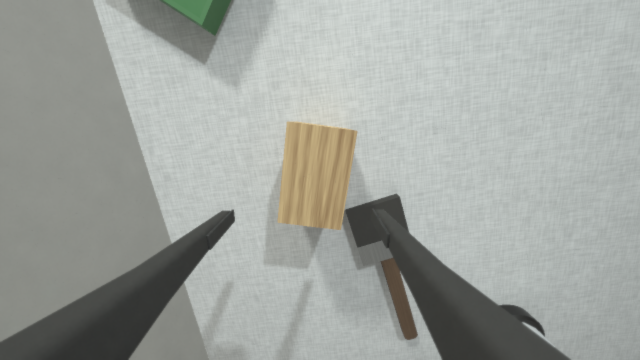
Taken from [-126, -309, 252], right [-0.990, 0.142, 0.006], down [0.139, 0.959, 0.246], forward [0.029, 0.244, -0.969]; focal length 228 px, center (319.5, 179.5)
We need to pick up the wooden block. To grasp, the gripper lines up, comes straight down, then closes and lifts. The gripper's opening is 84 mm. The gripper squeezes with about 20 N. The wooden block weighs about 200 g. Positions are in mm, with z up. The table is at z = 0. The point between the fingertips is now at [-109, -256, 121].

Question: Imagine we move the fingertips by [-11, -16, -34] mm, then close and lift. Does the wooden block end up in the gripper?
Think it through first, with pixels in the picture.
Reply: Open fingertips: [260, 175] and [373, 174]
Their height above the table: 88 mm
Way in: clear.
Between the pads: nothing. They close 7 mm short of it.
Answer: No

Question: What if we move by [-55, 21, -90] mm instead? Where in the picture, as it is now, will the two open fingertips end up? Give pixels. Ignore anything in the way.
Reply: [323, 191] and [406, 190]

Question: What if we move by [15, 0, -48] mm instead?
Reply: [238, 194] and [340, 193]

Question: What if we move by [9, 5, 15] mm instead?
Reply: [211, 235] and [362, 234]

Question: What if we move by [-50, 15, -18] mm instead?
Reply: [319, 214] and [438, 213]
